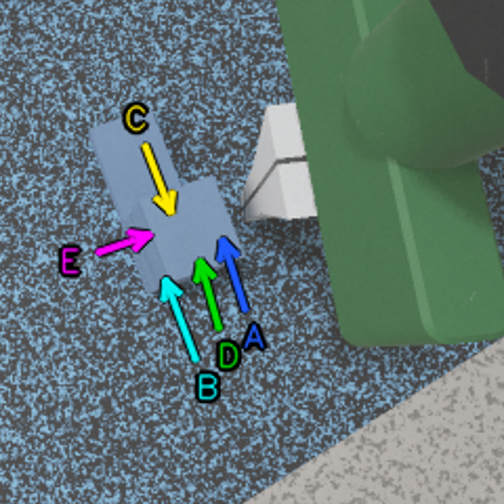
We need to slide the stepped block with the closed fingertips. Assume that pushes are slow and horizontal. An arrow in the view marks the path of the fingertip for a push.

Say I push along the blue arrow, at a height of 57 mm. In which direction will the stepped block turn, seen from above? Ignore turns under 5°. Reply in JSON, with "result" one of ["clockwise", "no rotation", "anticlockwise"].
{"result": "anticlockwise"}

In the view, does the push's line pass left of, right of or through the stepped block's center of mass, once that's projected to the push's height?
Right of it

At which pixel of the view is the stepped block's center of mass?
(169, 225)

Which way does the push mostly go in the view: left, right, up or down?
up
